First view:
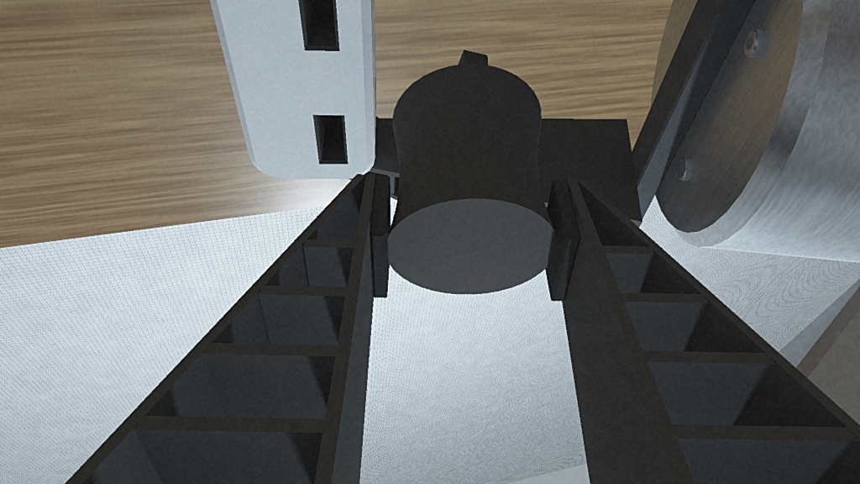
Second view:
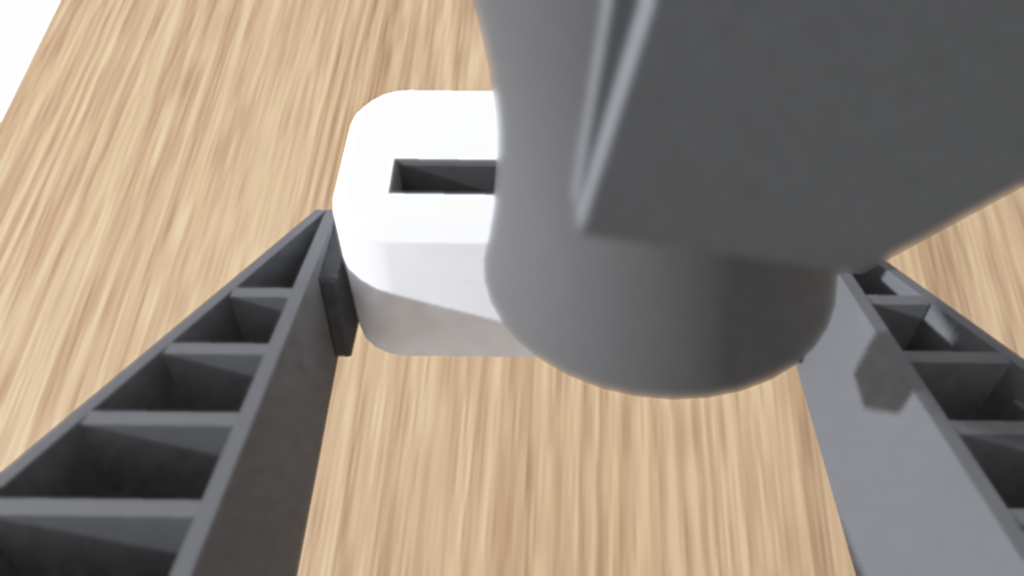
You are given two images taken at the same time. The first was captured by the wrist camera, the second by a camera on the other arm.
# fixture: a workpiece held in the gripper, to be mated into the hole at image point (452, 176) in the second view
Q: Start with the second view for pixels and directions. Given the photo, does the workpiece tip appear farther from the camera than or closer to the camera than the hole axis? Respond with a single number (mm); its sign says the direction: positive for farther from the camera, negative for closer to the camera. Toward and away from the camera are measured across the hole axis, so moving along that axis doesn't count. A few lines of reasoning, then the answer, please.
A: The second view: tip at [642, 356], hole at [452, 176]
The first view: tip at [464, 76], hole at [331, 140]
Let g be the gap along the axis, d the offset away from the second view's camera, and s the offset to the right in the second view
s ≈ 21.4 mm
In the second view it looks -18.1 mm out along the axis: 0.76 g + 0.64 d - 0.1 s = -18.1
In the first view it looks 25.2 mm across the axis (right is positive): -1.0 d - 0.08 s = 25.2
Solving: g = 1.7 mm, d = -26.9 mm
Answer: -26.9

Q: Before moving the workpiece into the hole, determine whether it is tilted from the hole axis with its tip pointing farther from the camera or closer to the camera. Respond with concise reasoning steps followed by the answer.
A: Tip at [642, 356]
10 mm back along its center line: [651, 284]
If it were straight, that would be at [658, 288]
The difference has a component of 3.3 px farther from the camera
At about 8.73 px/mm, that's 3.3 / 8.73 = 0.4 mm
Its tail end leans asin(0.4 / 10) = 2° that way, so its tip points closer to the camera
Answer: closer

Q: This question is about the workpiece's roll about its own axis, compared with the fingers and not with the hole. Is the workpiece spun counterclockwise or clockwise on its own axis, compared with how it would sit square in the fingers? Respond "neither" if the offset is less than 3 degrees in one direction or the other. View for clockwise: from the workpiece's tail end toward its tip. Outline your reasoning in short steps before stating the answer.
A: Across its tip, its midline runs from [577, 346] to [709, 366]
Square in the fingers, that would run from [576, 359] to [707, 353]
So it's rolled about 14° clockwise
Answer: clockwise

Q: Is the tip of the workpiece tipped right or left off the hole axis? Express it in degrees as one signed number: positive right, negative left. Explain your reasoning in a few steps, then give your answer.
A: Tip at [642, 356]
10 mm back along its center line: [651, 284]
If it were straight, that would be at [658, 288]
The difference has a component of 6.3 px left
At about 11.62 px/mm, that's 6.3 / 11.62 = 0.5 mm
Its tail end leans asin(0.5 / 10) = 3° that way, so its tip points right
Answer: 3

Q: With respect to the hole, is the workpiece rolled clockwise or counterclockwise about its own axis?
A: clockwise

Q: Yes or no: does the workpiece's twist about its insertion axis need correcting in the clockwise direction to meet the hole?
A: No

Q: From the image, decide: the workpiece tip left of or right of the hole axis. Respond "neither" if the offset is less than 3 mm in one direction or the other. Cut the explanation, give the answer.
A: right

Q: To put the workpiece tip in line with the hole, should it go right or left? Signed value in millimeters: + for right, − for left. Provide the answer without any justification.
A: -21.4
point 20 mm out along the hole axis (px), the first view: [325, 209]
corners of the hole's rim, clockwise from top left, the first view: [316, 117], [341, 117], [345, 162], [321, 162]
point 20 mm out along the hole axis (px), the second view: [443, 26]
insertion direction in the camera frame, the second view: [-0.01, 0.66, 0.75]
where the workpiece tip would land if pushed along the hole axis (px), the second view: [639, 366]
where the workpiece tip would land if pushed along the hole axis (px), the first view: [464, 71]

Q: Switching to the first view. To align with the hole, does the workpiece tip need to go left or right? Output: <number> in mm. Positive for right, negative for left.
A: -28.2

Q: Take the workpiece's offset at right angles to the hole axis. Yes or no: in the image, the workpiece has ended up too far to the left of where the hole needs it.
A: No
